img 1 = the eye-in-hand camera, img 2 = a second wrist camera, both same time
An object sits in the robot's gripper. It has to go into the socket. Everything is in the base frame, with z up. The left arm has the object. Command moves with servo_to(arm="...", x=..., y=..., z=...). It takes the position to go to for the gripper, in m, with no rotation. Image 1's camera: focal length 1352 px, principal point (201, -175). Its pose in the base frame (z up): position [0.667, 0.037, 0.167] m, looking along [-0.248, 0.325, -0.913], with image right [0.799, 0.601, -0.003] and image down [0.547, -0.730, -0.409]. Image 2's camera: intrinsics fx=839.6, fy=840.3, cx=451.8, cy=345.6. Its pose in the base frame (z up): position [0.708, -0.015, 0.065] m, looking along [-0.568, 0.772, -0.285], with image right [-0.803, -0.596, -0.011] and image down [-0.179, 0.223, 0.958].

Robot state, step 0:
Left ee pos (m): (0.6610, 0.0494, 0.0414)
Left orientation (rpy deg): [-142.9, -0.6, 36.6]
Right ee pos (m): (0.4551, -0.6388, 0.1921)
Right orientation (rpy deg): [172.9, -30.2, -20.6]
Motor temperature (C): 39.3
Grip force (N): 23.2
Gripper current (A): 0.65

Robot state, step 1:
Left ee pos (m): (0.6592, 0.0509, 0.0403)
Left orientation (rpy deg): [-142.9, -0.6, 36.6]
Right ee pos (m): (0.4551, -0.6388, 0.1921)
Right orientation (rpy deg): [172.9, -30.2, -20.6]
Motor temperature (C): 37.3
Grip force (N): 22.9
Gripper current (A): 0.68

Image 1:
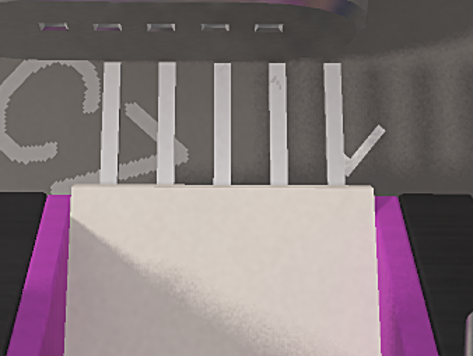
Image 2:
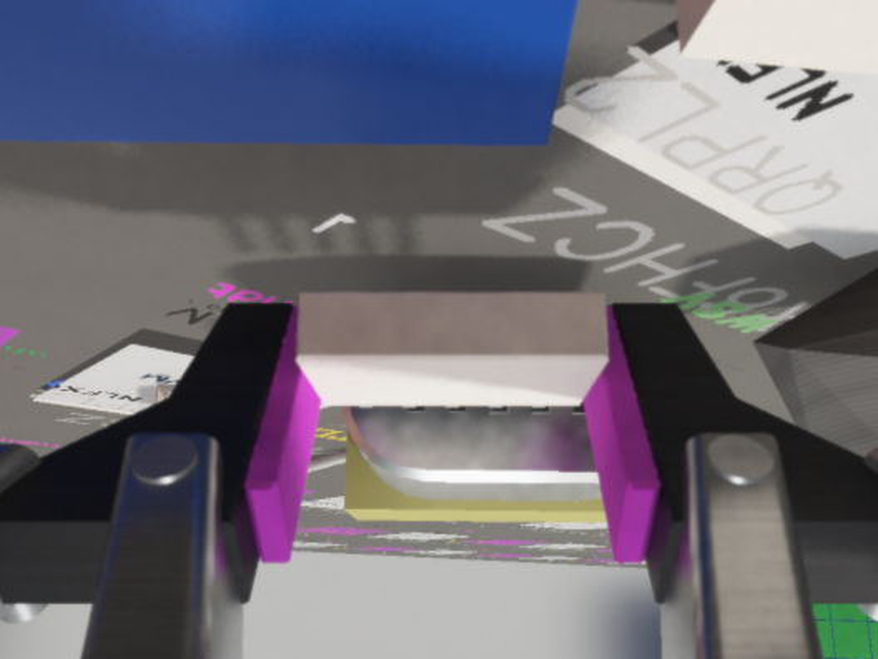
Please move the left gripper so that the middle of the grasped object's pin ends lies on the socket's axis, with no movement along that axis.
servo_to(arm="left", x=0.6546, y=0.0475, z=0.0396)
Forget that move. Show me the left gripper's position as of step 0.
(0.6610, 0.0494, 0.0414)
